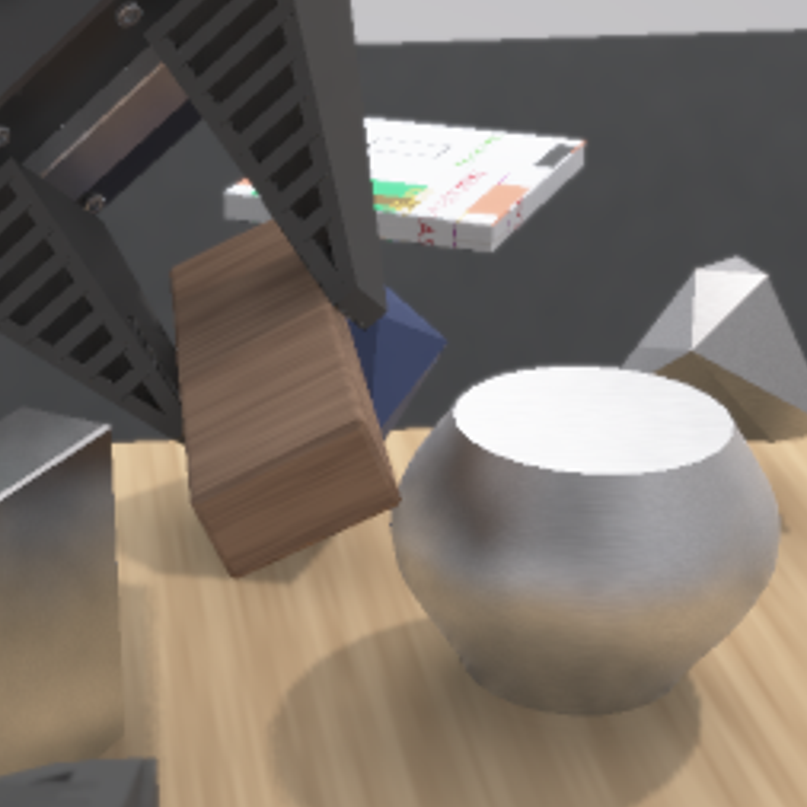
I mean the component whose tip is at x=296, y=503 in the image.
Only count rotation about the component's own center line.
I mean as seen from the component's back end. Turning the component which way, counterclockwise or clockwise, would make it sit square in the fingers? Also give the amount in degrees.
clockwise, 15 degrees
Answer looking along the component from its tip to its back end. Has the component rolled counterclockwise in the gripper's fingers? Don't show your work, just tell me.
no
